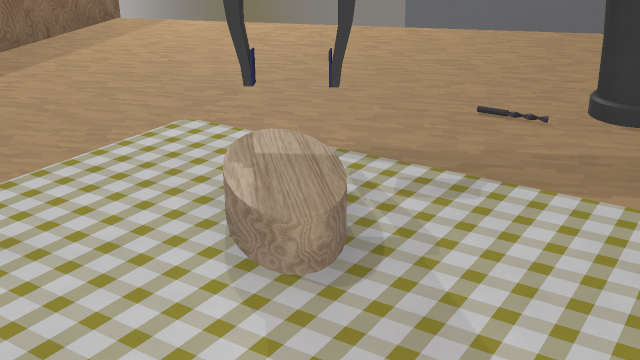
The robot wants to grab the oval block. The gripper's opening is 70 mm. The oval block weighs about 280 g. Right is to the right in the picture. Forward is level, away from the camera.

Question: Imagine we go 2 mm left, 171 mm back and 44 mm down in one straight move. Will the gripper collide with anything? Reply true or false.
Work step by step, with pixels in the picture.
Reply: Path of the gripper's tip: [291, 85] to [281, 202]
Height above the table: 57 mm to 13 mm
After 96 mm, a finger hits the oval block at [242, 136].
Answer: true
